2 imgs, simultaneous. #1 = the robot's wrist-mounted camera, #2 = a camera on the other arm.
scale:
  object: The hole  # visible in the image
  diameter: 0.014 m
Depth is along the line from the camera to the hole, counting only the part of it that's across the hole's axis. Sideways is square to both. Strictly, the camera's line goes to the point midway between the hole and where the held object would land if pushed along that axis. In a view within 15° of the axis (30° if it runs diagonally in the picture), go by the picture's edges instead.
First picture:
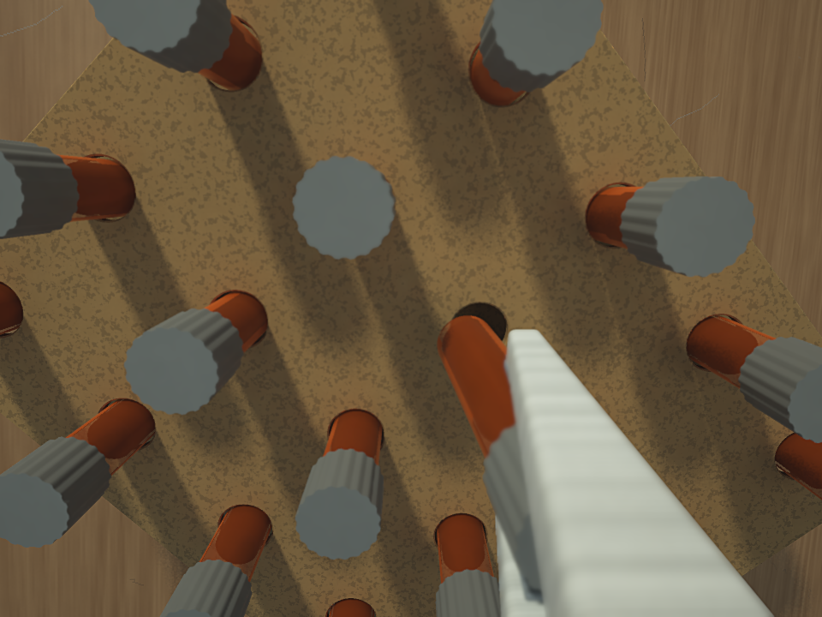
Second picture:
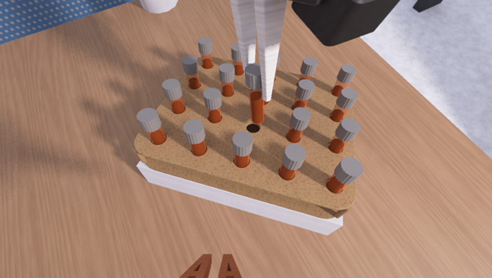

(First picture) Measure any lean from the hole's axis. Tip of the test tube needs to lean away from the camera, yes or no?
Yes

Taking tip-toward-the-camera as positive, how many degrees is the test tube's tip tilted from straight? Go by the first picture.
5 degrees

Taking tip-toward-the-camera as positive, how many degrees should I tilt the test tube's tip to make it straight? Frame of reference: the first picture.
-5 degrees

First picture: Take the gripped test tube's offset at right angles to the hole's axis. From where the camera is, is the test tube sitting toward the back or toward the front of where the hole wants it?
front

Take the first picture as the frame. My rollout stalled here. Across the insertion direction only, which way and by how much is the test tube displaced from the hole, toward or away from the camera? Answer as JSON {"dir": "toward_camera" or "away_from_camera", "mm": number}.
{"dir": "toward_camera", "mm": 2.1}

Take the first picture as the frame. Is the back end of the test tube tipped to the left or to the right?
right

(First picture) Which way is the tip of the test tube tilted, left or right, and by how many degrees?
Left, 4 degrees

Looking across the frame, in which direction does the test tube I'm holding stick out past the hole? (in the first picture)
To the left.

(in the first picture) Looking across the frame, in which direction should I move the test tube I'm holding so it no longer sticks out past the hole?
To the right.

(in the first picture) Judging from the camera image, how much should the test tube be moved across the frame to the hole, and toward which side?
4.0 mm toward the right
